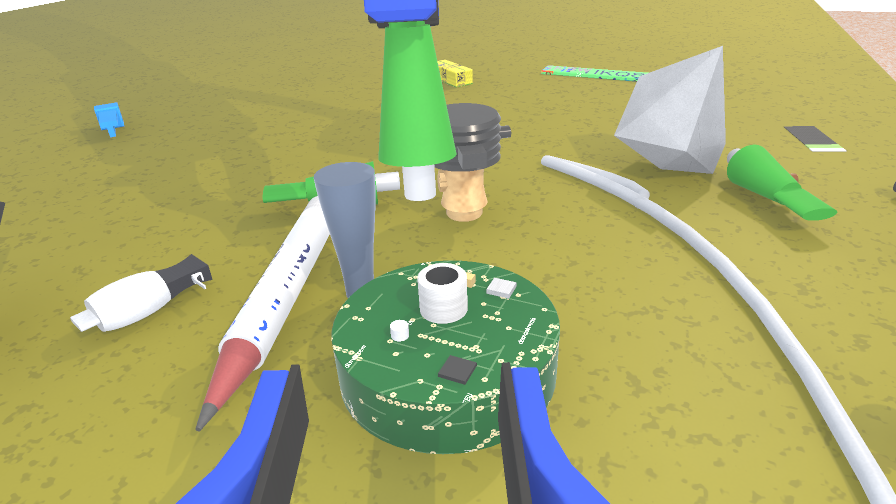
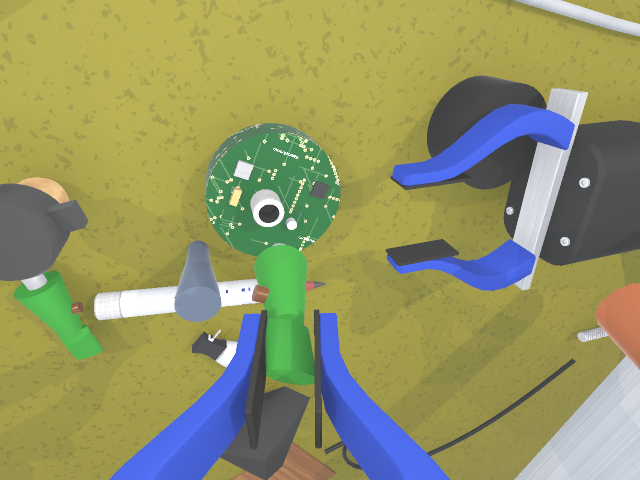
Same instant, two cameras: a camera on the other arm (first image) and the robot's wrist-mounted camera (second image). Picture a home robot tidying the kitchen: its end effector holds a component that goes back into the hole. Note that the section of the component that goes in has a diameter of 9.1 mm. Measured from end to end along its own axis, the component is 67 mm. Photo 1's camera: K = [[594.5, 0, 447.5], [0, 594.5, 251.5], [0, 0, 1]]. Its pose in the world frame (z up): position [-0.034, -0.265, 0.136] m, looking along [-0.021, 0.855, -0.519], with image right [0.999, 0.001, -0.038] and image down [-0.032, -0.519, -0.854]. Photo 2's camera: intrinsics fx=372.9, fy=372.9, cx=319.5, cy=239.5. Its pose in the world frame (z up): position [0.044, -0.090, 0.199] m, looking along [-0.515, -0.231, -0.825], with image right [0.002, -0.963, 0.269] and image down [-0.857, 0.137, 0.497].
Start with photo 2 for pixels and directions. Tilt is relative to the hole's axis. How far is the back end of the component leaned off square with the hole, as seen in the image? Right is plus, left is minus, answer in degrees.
-7°
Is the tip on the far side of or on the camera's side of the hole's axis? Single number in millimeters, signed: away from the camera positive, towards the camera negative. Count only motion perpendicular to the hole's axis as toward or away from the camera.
4.8
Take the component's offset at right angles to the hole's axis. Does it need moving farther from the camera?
No.
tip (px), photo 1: [420, 195]
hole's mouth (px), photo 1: [442, 275]
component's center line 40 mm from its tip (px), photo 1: [409, 51]
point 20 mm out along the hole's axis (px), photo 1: [439, 219]
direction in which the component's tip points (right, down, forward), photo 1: [0.05, 0.91, 0.41]
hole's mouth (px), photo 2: [269, 213]
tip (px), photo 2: [279, 251]
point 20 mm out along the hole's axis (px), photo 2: [276, 233]
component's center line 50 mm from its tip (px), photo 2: [287, 334]
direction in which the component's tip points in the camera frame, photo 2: [-0.15, -0.52, 0.84]
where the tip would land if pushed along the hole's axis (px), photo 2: [269, 222]
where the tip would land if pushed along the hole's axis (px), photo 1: [426, 275]
